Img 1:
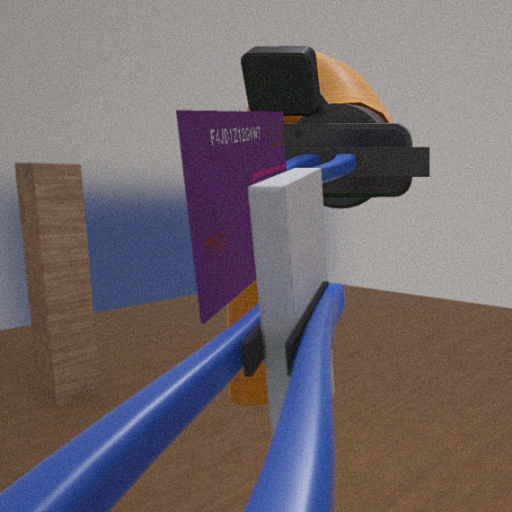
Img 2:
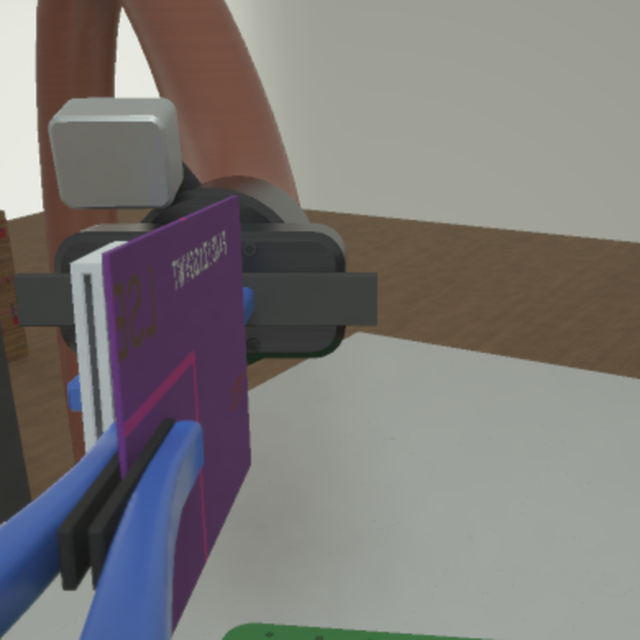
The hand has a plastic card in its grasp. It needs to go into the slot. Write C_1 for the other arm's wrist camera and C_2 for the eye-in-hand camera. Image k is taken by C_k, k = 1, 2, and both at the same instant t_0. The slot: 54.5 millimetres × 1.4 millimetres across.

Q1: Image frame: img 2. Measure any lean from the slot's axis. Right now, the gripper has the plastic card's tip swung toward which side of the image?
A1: Right
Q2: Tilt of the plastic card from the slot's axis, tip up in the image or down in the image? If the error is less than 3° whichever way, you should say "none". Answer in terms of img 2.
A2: none
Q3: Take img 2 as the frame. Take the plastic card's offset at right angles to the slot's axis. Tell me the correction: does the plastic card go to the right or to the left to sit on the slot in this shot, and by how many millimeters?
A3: To the left, 30.8 millimeters
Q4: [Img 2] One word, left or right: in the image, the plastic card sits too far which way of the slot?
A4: right
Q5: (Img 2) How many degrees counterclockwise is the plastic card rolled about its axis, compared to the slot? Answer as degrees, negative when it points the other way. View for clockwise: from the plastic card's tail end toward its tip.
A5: 1
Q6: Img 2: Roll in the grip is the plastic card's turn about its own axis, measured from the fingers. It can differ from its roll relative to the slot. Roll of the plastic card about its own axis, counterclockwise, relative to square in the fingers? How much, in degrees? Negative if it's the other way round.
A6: 1
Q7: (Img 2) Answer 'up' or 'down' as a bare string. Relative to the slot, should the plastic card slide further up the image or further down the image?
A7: down
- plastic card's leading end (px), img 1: (190, 223)
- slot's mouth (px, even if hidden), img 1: (315, 286)
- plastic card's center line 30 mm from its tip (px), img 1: (234, 204)
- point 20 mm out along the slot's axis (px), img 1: (329, 266)
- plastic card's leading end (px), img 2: (243, 334)
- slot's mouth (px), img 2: (97, 408)
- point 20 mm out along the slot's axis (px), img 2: (69, 438)
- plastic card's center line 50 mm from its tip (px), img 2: (189, 403)
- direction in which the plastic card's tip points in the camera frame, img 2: [0.05, -0.28, 0.96]
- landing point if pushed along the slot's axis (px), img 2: (244, 331)
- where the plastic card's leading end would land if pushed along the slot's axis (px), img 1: (185, 225)
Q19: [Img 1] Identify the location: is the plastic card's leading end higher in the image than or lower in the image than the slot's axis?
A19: higher
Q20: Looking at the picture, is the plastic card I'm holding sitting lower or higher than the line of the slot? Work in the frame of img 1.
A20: higher
